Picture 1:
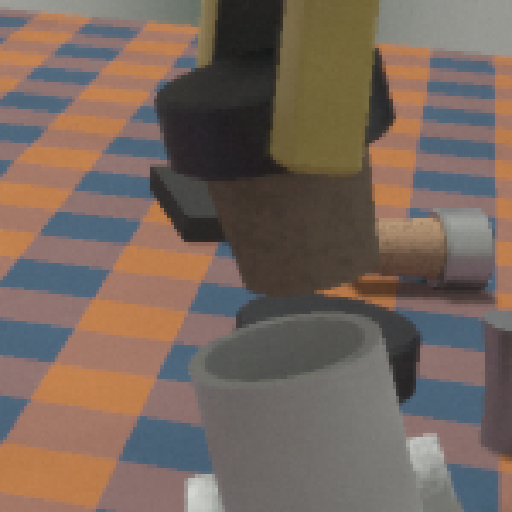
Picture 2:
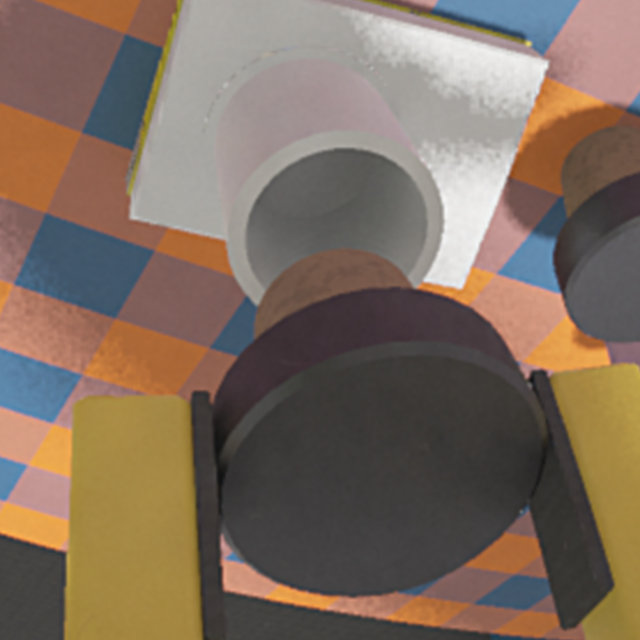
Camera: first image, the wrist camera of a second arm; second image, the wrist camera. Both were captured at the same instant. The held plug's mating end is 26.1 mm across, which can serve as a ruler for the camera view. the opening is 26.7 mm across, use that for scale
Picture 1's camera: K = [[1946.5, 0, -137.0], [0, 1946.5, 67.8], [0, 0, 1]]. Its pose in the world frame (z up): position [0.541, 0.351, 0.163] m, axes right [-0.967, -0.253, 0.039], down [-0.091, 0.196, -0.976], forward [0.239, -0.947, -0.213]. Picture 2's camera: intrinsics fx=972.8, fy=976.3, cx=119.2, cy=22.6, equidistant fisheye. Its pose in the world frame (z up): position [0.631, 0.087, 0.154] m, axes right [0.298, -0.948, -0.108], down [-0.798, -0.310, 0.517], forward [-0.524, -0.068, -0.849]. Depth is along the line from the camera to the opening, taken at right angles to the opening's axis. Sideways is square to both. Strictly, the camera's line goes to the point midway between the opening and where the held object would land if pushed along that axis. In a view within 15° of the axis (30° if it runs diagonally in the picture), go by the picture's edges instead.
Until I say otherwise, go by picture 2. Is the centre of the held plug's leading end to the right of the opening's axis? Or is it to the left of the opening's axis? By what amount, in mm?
Left, 4 mm
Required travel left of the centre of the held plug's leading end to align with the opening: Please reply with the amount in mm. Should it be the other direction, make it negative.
-4
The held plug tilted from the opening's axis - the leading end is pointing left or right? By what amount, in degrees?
0°
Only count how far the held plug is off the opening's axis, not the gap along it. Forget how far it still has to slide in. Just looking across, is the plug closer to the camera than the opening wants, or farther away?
farther away
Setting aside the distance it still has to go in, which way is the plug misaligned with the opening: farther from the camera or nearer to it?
Farther
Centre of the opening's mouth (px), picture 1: [283, 348]
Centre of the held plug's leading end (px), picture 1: [311, 271]
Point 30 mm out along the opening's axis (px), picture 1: [242, 176]
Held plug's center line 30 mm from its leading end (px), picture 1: [270, 95]
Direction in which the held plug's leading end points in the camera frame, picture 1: [0.26, 0.95, 0.16]
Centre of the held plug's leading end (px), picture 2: [336, 321]
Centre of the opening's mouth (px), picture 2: [337, 234]
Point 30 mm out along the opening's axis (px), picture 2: [379, 350]
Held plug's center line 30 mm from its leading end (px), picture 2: [378, 463]
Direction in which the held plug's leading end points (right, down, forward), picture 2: [0.04, -0.25, 0.97]
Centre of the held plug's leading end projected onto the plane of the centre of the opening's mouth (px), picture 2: [323, 277]
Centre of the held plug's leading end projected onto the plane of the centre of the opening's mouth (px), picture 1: [327, 340]
